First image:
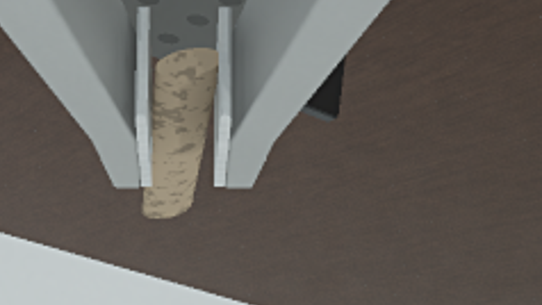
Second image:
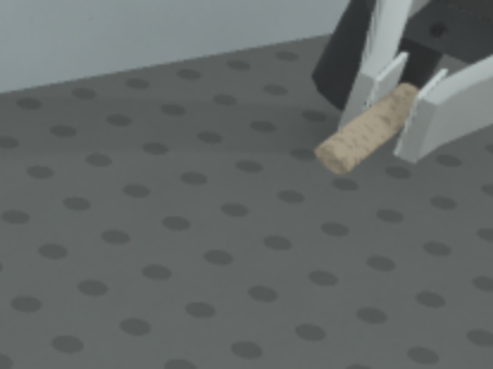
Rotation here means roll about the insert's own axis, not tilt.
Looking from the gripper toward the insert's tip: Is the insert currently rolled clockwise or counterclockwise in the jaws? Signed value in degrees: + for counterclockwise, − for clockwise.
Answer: +14.7
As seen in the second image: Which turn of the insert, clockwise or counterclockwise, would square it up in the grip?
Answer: Counterclockwise
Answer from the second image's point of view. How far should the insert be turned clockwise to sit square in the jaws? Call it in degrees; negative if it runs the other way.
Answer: -14.7
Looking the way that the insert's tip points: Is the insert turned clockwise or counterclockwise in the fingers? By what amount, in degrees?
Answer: Counterclockwise, 14.7°
